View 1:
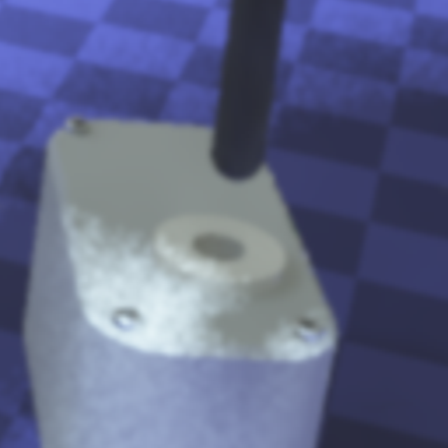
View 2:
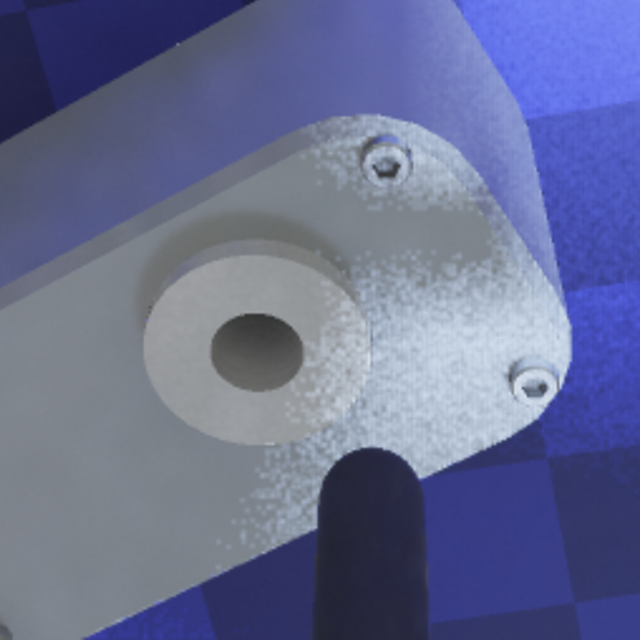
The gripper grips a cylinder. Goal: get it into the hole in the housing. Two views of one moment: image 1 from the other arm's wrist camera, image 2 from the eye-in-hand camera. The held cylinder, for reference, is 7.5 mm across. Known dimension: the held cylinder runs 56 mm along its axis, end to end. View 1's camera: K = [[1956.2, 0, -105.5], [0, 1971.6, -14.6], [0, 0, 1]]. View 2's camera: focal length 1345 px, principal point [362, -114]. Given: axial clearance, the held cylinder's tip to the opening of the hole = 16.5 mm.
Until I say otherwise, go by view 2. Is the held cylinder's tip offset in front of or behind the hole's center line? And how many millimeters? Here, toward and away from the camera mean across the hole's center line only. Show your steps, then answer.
View 2: tip at [371, 465], hole at [256, 352]
View 1: tip at [234, 178], hole at [219, 247]
Let g be the gap along the axis, d the offset away from view 2's camera, and s the offset to the right in view 2
s ≈ 9.5 mm
In view 2 it looks 6.6 mm out along the axis: 0.62 g + 0.78 d - 0.05 s = 6.6
In view 1 it looks 9.6 mm out along the axis: 0.88 g + 0.16 d - 0.45 s = 9.6
Solving: g = 16.5 mm, d = -4.0 mm
So: in front, 4.0 mm
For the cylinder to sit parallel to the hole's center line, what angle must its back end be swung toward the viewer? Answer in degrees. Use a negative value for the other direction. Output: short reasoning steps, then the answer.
Tip at [371, 465]
10 mm back along its center line: [371, 581]
If it were straight, that would be at [371, 577]
The difference has a component of 3.8 px away from the viewer
At about 12.01 px/mm, that's 3.8 / 12.01 = 0.3 mm
Its back end leans asin(0.3 / 10) = 2° that way, so its tip points toward the viewer
So: 2
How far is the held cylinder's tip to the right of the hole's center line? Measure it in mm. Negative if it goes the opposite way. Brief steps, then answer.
Tip at [371, 465], hole at [256, 352]
Gap along the axis ≈ 16.5 mm
Pushed straight in, it lands at [372, 320]
Its miss has a component of 113.0 px to the right
Scale that way ≈ 11.9 px/mm
Offset = 113.0 / 11.9 = 9.5 mm
So: 9.5
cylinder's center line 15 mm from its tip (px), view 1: [248, 77]
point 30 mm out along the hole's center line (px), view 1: [251, 58]
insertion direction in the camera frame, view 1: [-0.09, 0.92, 0.38]
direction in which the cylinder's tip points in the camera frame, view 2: [0.01, -0.36, 0.93]
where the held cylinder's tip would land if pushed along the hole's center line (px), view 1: [216, 282]
